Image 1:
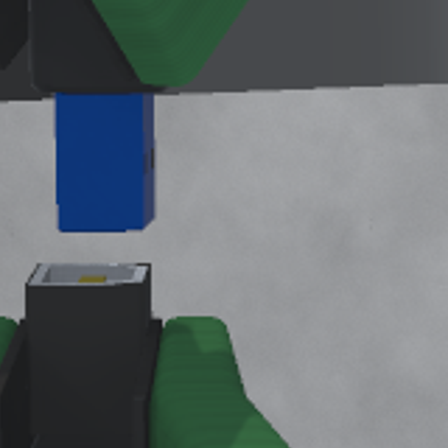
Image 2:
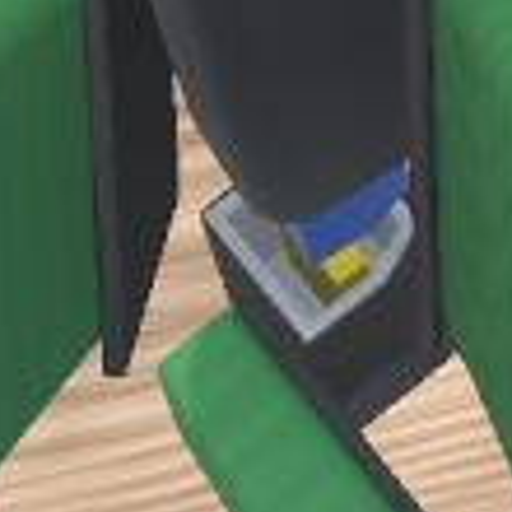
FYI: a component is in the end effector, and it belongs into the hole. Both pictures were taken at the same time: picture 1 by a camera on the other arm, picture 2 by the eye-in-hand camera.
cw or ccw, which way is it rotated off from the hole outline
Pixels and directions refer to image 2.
cw
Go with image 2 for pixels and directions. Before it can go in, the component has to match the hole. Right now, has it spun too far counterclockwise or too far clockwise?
clockwise
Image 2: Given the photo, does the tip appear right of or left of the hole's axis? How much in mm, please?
1.3 mm right
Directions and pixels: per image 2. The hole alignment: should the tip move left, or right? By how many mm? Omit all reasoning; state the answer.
1.3 mm left
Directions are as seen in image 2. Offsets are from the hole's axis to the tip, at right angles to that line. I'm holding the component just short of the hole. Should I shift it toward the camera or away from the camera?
I should shift it toward the camera.
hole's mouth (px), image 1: (90, 274)
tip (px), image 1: (108, 225)
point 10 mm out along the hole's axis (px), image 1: (88, 160)
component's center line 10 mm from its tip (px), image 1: (106, 110)
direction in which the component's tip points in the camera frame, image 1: [-0.01, 0.98, 0.18]
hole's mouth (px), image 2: (319, 228)
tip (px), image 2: (330, 181)
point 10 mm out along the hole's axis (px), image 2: (304, 170)
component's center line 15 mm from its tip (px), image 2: (308, 88)
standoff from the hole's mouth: 4.2 mm
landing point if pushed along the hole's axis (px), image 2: (336, 205)
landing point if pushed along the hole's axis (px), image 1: (109, 273)
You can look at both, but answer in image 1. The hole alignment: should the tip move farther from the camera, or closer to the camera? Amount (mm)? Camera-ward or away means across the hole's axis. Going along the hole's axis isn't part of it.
0.3 mm closer
